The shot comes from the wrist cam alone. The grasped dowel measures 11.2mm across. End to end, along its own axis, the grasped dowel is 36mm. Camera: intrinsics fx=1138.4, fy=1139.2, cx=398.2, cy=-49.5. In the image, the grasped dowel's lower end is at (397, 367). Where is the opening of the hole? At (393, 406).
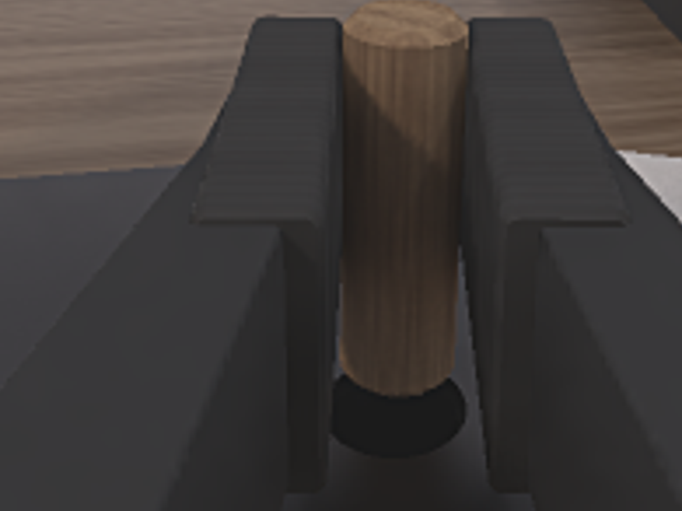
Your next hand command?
Move the grasped dowel 3 mm nearer to the camera. Then slide it straight in.
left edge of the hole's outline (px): (320, 405)
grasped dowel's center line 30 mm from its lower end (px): (404, 81)
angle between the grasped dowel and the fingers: 91°
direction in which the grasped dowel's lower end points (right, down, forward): [-0.02, 0.96, 0.27]
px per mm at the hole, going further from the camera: 7.0
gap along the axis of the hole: 2 mm
